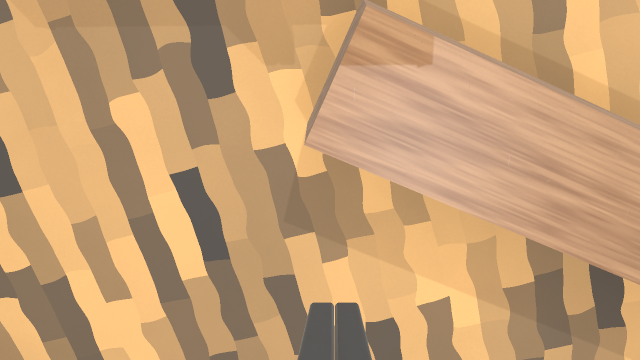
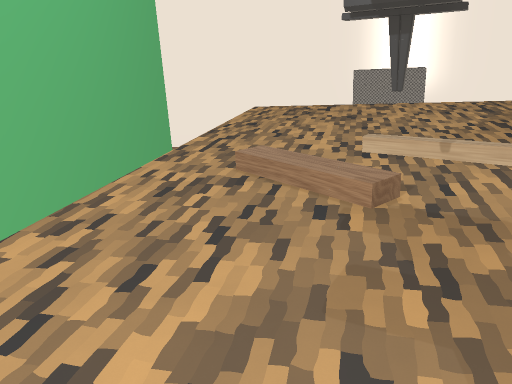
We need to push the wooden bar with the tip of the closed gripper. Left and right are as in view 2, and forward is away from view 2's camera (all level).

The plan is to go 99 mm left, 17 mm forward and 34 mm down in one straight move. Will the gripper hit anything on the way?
No
